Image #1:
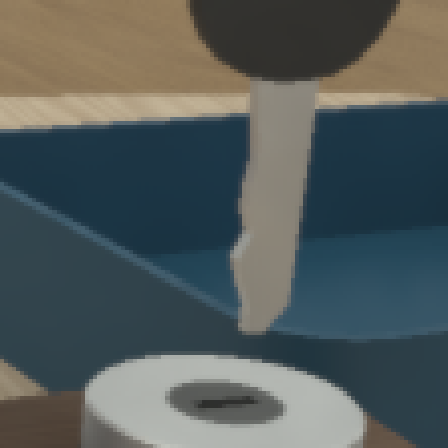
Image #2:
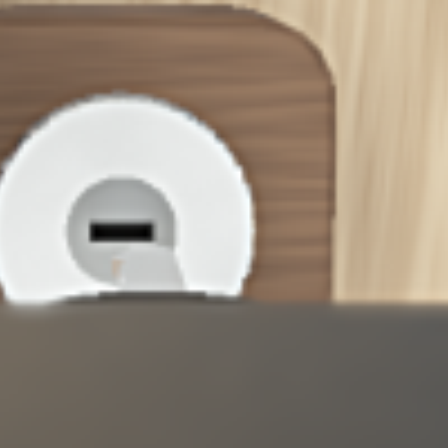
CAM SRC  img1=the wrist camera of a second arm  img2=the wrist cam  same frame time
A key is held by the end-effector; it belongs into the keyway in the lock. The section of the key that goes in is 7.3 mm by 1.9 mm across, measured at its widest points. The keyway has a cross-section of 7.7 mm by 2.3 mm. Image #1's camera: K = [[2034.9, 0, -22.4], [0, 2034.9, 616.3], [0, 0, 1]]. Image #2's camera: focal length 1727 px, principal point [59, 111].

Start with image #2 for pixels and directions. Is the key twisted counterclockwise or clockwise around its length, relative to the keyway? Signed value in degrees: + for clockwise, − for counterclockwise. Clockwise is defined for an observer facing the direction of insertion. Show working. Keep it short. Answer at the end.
Across its tip, its midline runs from [129, 251] to [148, 251]
Matched to the keyway, that would run from [129, 251] to [148, 251]
So it's rolled about 0°
Answer: 0
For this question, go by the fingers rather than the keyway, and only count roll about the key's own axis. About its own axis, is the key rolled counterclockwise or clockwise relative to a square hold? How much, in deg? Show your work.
Across its tip, its midline runs from [129, 251] to [148, 251]
Square in the fingers, that would run from [129, 251] to [148, 251]
So it's rolled about 0°
Answer: 0°
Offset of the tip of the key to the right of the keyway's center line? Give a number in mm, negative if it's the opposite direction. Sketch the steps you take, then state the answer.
Tip at [139, 251], keyway at [121, 231]
Gap along the axis ≈ 8.7 mm
Pushed straight in, it lands at [135, 237]
Its miss has a component of 14.1 px right
Scale that way ≈ 8.44 px/mm
Offset = 14.1 / 8.44 = 1.7 mm
Answer: 1.7
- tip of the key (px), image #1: [251, 330]
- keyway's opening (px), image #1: [225, 402]
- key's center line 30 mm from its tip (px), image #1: [287, 54]
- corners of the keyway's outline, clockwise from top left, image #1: [190, 402], [250, 396], [260, 403], [199, 409]
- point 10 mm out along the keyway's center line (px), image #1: [236, 317]
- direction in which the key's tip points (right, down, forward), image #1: [-0.06, 0.89, 0.46]
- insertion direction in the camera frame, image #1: [-0.06, 0.89, 0.46]
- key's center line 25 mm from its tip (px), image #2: [150, 299]
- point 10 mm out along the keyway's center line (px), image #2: [124, 247]
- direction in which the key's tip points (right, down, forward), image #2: [0.00, -0.11, 0.99]
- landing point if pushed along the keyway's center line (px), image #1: [241, 403]
